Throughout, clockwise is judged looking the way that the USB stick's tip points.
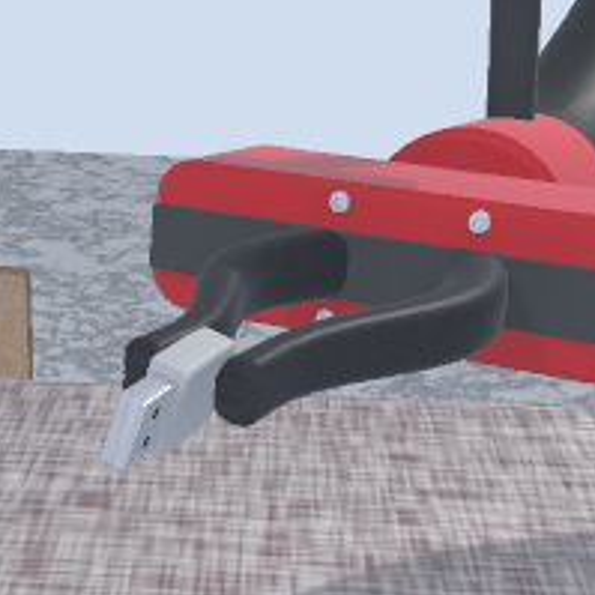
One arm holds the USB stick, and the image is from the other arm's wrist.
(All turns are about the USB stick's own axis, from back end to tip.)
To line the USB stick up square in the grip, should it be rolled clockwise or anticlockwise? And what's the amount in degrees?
clockwise, 16°
